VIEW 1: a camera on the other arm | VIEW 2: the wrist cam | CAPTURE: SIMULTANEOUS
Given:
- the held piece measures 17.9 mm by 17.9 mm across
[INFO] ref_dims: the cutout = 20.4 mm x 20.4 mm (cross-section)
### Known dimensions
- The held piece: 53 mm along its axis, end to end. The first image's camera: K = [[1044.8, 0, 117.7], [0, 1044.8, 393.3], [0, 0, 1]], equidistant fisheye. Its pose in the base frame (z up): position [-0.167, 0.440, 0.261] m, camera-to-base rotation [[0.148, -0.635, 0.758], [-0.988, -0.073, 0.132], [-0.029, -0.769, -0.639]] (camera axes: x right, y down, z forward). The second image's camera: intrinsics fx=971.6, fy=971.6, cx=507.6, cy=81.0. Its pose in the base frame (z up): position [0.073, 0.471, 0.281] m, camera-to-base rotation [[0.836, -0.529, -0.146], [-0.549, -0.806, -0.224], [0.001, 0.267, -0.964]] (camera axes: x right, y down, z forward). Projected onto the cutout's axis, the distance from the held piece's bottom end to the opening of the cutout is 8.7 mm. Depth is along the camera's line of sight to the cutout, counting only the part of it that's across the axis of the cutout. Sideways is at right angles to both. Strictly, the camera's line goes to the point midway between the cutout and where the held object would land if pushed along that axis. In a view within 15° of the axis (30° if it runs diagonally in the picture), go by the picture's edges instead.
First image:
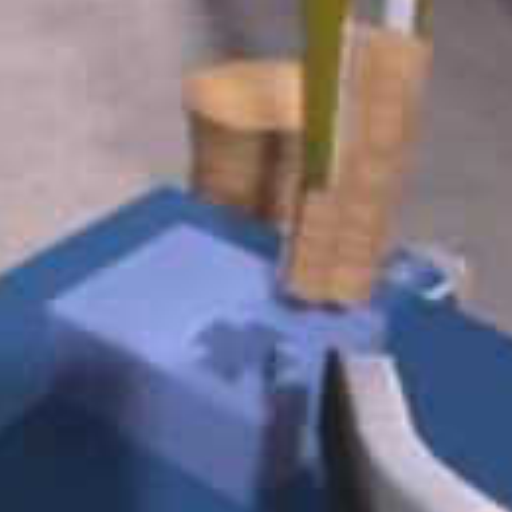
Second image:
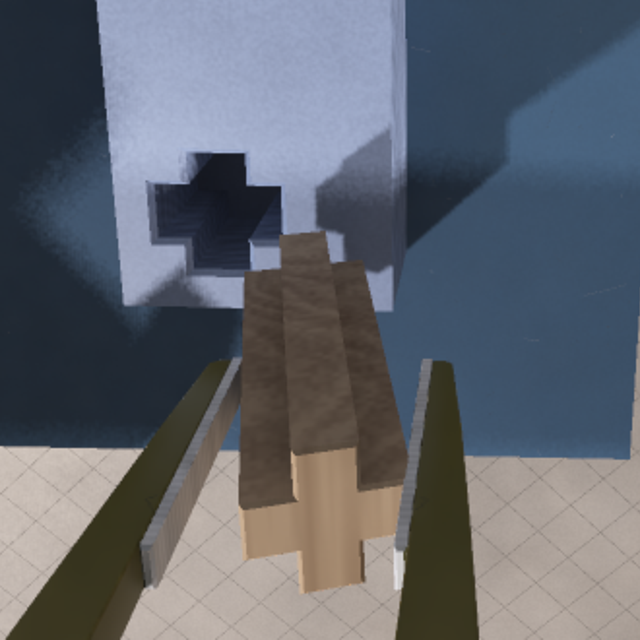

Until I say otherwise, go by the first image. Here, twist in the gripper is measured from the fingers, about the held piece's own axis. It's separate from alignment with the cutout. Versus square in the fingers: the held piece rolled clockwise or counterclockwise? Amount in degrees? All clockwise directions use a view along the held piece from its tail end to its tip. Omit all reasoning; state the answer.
0 deg
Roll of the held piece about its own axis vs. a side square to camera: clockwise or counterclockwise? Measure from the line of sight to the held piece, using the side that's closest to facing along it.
Clockwise
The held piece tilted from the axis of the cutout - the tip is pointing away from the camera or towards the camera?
Towards
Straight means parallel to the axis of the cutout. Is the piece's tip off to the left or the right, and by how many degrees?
The left, 8°
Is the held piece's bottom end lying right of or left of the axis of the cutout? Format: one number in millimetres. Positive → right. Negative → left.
15.0
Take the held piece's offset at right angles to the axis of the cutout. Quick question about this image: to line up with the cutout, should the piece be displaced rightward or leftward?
It should be displaced leftward.
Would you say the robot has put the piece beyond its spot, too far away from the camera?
Yes
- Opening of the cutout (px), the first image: (243, 344)
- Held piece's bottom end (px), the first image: (322, 289)
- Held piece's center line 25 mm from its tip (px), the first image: (350, 172)
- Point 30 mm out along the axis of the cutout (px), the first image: (250, 213)
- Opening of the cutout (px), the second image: (217, 214)
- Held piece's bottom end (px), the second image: (305, 284)
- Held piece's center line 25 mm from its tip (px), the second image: (314, 372)
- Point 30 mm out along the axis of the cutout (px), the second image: (152, 305)
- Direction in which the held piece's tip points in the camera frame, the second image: [-0.24, -0.27, 0.93]
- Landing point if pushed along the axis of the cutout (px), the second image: (315, 259)
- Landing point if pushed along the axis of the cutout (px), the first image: (319, 325)
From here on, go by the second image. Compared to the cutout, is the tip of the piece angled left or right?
Left.
